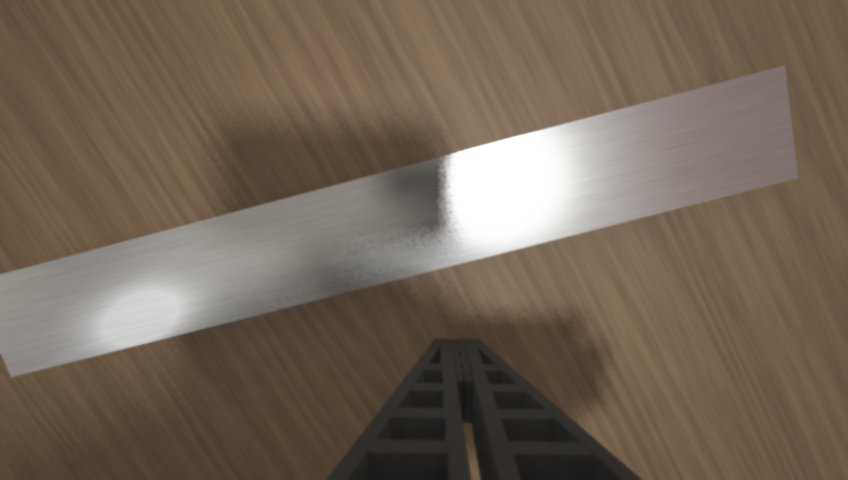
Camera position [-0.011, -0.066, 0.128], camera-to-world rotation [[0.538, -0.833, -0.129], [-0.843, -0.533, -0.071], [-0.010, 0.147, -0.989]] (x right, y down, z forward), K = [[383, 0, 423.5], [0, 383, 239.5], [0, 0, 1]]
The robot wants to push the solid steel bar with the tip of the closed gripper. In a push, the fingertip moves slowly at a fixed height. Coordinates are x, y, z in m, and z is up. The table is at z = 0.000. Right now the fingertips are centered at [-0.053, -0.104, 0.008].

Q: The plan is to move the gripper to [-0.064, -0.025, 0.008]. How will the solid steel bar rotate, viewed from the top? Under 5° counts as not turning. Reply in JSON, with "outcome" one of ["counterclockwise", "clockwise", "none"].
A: {"outcome": "clockwise"}

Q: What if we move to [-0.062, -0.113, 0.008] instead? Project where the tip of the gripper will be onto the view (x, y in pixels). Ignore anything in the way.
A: [464, 389]

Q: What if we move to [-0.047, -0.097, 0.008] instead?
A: [448, 328]

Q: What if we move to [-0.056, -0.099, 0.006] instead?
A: [439, 351]
